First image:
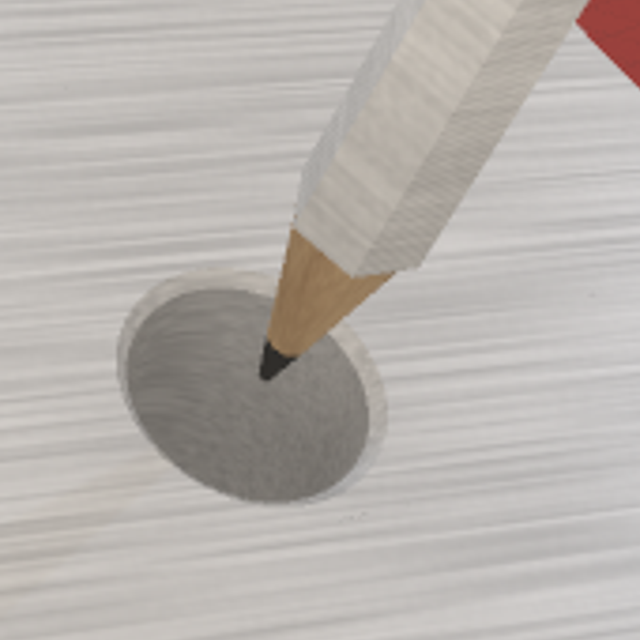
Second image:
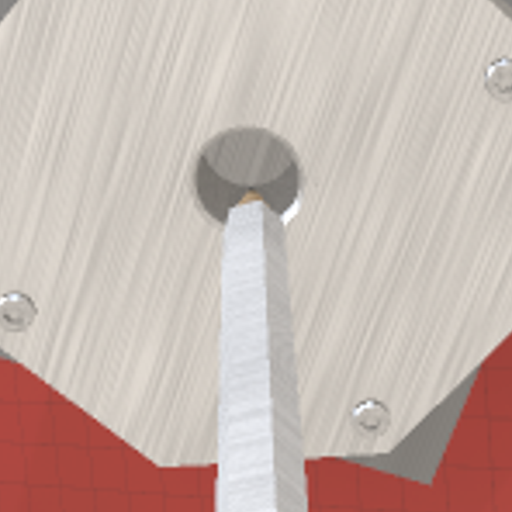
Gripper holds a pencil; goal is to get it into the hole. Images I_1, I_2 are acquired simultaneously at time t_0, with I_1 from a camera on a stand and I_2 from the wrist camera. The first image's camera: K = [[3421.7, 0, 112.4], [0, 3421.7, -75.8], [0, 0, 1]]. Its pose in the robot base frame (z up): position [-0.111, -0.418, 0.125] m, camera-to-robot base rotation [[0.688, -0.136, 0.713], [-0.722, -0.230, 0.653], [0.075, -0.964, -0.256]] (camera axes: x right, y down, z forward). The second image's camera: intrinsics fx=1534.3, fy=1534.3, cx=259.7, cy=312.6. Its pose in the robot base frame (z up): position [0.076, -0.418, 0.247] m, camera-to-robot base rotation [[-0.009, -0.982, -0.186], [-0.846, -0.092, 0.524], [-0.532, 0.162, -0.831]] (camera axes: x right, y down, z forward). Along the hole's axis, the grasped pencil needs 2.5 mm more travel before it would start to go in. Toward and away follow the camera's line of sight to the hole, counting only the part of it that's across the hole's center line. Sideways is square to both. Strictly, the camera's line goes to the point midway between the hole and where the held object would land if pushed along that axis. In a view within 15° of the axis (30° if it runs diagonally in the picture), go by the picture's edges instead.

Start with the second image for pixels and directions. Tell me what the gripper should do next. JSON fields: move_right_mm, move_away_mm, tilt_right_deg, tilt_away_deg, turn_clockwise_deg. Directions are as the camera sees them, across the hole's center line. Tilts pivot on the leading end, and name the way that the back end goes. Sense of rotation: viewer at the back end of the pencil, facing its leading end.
{"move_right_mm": -0.8, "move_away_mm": -0.6, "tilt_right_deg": -1, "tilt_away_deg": 0, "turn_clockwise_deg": 0}
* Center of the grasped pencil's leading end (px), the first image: (265, 375)
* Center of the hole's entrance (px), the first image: (253, 384)
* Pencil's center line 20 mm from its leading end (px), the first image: (374, 195)
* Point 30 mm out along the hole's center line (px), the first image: (412, 99)
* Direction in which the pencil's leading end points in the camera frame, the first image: [-0.30, 0.64, 0.71]
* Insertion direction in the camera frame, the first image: [-0.29, 0.66, 0.70]
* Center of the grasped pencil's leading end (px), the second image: (252, 191)
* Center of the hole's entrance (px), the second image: (247, 182)
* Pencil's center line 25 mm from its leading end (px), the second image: (253, 246)
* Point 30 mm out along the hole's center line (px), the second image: (243, 247)
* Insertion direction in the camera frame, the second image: [0.01, -0.39, 0.92]
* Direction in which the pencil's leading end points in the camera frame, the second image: [-0.01, -0.39, 0.92]
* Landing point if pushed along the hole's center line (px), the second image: (252, 186)
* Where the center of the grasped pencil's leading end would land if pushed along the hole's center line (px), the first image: (253, 396)
